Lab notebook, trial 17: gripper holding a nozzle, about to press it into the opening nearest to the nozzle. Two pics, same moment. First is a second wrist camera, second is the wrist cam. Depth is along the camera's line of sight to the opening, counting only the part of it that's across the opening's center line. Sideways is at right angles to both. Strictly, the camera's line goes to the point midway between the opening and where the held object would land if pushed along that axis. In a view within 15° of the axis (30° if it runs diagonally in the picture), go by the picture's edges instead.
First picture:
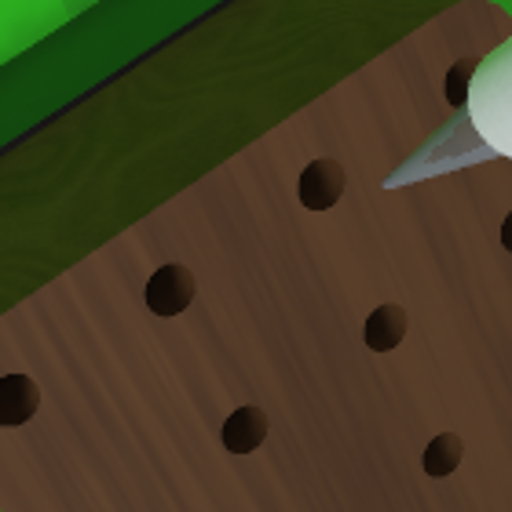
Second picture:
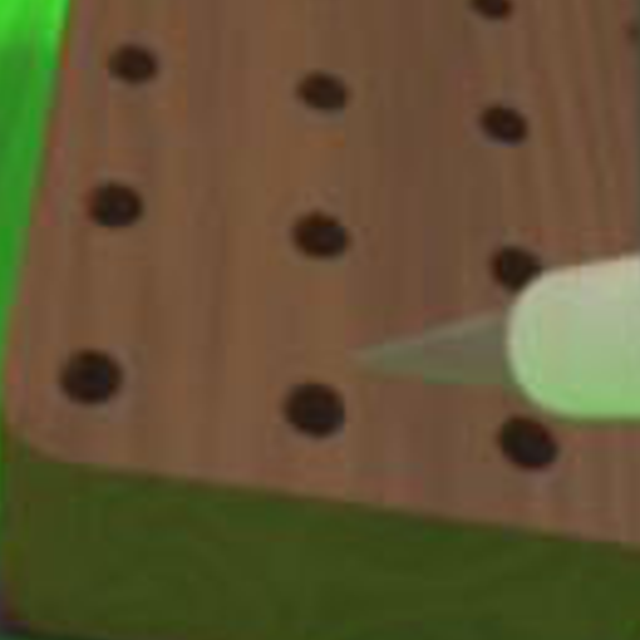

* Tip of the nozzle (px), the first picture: x=388, y=183
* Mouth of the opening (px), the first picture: x=321, y=184
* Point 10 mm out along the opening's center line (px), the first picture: x=362, y=198
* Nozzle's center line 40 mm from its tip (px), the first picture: x=487, y=126
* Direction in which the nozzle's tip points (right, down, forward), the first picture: [0.12, 0.10, 0.99]
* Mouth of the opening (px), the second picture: x=314, y=409
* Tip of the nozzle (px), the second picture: x=356, y=361
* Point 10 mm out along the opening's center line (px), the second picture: x=330, y=366
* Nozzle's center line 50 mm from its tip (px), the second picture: x=557, y=343
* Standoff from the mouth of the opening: 20 mm
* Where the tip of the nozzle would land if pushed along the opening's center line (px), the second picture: x=320, y=450
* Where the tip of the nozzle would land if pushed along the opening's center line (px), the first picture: x=301, y=156
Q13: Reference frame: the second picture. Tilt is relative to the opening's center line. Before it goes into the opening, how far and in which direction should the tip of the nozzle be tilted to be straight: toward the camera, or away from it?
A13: 28° toward the camera
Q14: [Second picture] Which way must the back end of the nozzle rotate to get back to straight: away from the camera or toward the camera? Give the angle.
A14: Away from the camera, 28°
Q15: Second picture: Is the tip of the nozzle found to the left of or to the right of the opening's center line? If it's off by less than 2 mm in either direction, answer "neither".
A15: Right
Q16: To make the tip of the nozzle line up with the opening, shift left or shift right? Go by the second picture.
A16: Left
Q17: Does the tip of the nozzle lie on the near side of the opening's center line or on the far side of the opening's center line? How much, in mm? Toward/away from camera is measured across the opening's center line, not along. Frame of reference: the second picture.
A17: Near side, 6 mm
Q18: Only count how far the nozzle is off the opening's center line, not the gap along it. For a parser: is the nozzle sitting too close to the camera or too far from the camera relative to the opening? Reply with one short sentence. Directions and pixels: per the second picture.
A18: It is too close to the camera.
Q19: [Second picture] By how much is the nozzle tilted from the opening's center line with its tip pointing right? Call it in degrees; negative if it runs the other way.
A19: -17
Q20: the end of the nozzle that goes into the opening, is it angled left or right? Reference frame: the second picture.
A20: left
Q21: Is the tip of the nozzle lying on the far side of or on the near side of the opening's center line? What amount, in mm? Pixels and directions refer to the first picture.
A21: Near side, 5 mm
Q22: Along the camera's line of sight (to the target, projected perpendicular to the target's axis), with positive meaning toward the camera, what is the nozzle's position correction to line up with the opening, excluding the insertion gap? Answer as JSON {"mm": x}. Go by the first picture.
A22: {"mm": -5}
